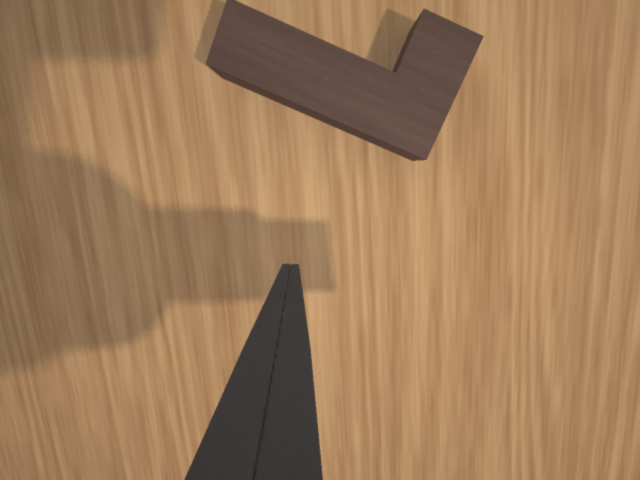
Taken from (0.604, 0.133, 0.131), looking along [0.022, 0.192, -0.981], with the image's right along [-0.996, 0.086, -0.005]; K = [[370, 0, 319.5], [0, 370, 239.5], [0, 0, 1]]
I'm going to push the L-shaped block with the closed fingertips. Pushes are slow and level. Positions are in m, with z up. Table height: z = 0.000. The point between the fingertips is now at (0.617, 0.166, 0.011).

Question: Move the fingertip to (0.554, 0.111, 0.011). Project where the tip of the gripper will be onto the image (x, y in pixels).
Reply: (480, 78)

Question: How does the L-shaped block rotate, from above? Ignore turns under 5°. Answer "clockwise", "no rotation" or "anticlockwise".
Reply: anticlockwise
